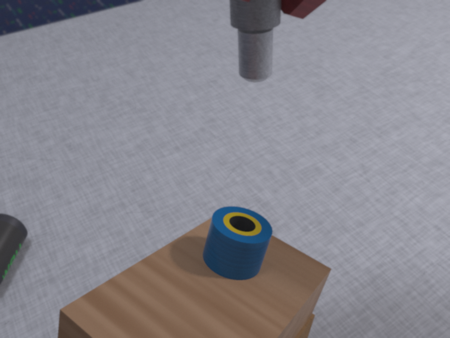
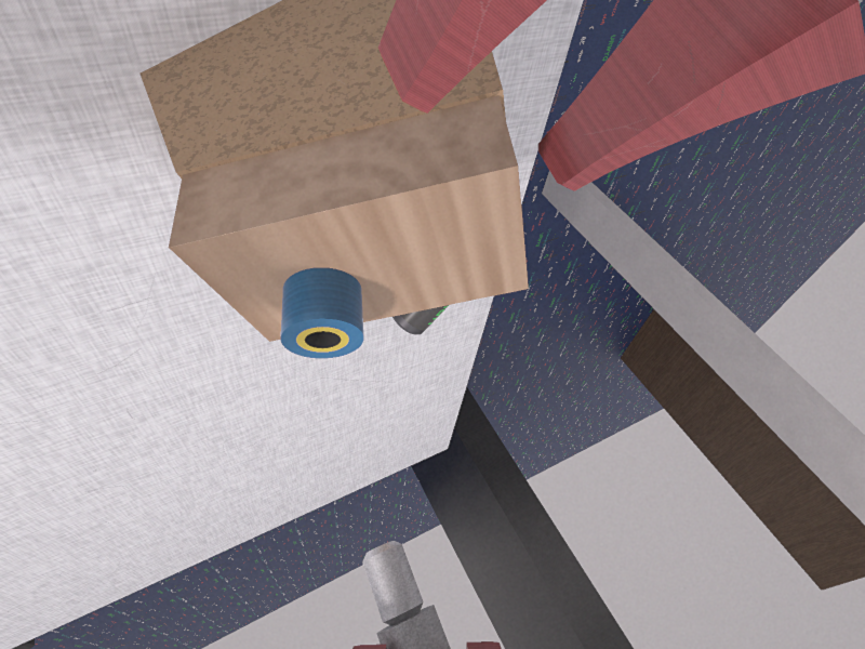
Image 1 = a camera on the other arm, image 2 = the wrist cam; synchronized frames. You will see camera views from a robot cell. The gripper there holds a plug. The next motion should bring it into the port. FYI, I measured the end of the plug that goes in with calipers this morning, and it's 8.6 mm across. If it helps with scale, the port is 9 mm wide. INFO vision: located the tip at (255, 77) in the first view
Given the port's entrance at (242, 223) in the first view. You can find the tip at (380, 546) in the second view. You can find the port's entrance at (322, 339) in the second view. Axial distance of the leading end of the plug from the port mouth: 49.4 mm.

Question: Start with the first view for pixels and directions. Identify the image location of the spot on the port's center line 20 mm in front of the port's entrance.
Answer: (258, 170)
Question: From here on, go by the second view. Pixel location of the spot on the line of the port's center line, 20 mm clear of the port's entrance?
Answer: (322, 415)
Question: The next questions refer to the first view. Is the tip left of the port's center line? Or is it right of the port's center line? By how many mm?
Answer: left, 8 mm
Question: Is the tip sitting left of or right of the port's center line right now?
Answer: left
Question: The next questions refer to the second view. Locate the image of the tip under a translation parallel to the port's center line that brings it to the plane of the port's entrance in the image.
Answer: (369, 337)
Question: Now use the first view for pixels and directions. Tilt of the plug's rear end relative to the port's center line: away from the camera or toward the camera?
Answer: toward
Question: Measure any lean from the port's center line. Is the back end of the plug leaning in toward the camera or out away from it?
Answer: toward
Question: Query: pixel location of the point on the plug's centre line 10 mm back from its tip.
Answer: (255, 39)
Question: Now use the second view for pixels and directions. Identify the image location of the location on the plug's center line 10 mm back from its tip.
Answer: (398, 597)
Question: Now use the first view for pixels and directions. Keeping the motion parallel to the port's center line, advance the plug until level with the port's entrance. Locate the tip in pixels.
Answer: (214, 231)
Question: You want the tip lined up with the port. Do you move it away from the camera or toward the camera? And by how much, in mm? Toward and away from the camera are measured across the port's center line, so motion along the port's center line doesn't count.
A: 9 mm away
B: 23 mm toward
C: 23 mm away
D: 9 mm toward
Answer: A
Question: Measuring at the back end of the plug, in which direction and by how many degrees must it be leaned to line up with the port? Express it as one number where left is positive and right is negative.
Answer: -14°
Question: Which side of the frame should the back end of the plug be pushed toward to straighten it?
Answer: Right
